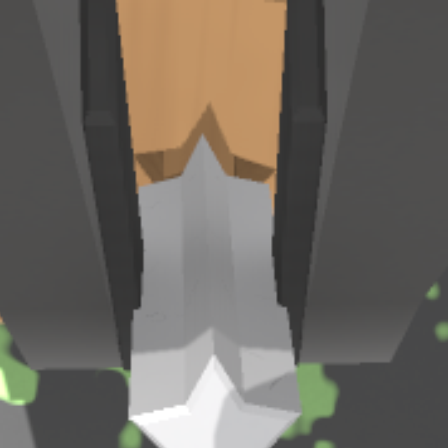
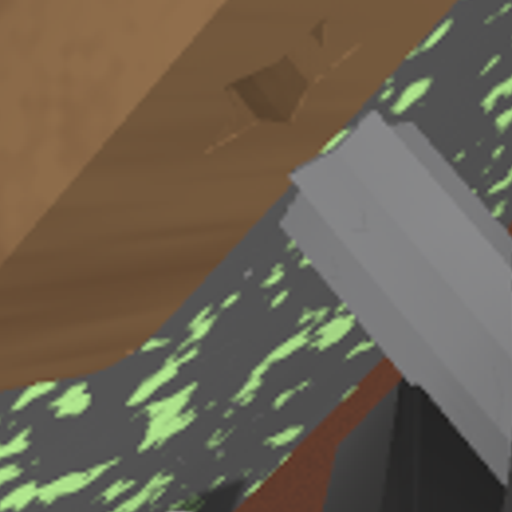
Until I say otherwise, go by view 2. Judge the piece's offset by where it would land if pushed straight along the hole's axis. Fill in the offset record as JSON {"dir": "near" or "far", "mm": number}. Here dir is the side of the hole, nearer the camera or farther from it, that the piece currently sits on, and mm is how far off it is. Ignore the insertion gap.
{"dir": "near", "mm": 0.6}

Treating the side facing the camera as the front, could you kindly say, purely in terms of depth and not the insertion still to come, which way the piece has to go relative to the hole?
Toward the back

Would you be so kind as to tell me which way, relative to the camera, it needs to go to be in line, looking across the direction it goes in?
Away from the camera

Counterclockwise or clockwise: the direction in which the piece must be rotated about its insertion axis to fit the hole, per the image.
clockwise

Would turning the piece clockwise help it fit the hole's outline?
Yes.
